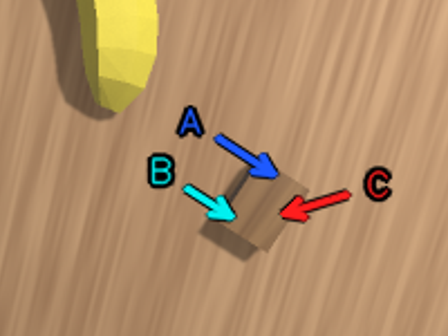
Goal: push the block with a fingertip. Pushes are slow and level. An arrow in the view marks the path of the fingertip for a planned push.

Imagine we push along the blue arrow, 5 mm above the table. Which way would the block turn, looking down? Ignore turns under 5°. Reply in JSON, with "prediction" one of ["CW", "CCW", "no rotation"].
{"prediction": "CW"}

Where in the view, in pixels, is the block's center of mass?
(261, 204)

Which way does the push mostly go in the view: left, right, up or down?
right

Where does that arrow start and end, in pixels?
From (218, 138) to (273, 173)
